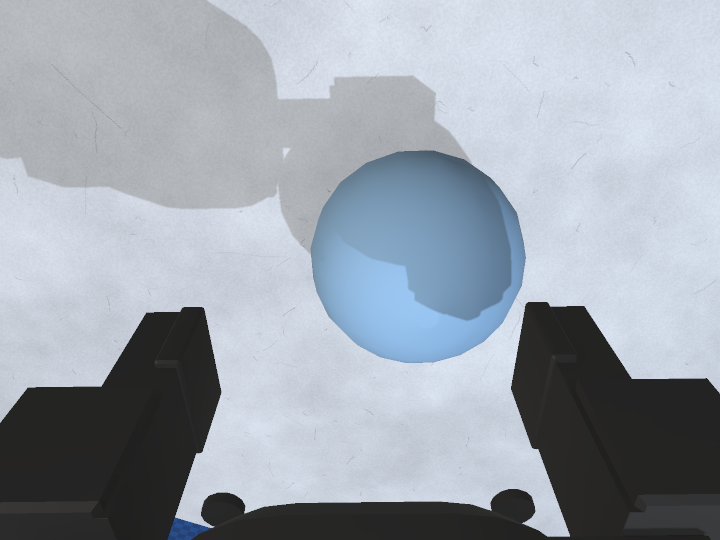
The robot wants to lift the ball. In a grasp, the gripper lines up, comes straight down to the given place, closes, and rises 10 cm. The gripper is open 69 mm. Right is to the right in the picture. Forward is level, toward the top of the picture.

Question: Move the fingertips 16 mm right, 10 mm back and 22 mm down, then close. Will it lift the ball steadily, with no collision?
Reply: No

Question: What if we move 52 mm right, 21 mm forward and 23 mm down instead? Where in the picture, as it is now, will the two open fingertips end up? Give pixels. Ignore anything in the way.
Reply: (435, 224) and (718, 219)

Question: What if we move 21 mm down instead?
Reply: (233, 299) and (495, 295)
